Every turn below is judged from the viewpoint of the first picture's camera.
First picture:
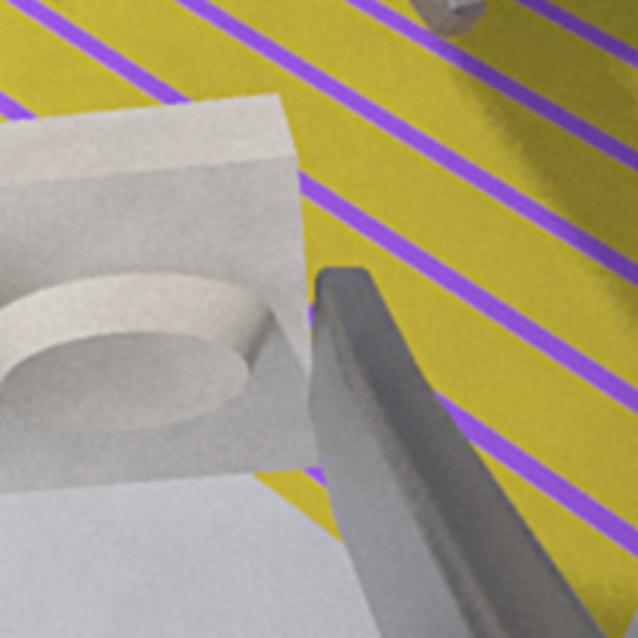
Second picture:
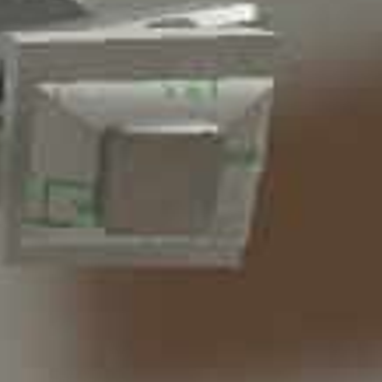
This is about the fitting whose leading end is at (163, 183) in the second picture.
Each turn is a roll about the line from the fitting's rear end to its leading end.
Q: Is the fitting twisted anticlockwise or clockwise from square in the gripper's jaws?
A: Anticlockwise

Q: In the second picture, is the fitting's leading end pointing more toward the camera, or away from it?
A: Toward

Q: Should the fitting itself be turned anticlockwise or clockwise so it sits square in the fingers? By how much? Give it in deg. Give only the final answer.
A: Clockwise, 6.9°

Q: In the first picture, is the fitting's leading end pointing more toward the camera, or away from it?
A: Away
